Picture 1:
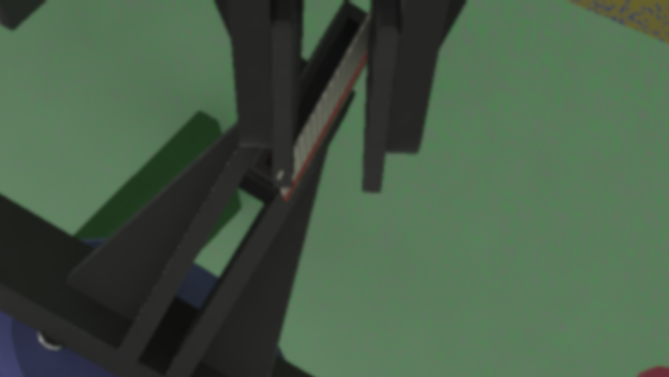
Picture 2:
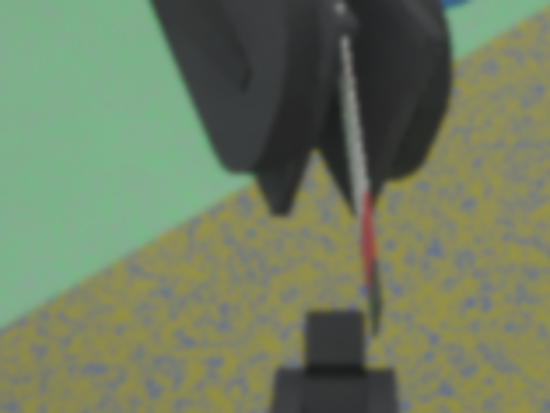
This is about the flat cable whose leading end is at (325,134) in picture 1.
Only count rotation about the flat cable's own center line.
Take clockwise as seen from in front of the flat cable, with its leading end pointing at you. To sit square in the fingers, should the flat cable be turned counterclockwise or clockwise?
clockwise

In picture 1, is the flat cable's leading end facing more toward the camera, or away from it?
away

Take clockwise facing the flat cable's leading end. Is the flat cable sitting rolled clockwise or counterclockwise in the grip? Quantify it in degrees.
27° counterclockwise

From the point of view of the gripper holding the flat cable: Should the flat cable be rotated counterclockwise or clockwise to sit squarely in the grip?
counterclockwise

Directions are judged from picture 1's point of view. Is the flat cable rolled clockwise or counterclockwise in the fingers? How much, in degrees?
27° clockwise
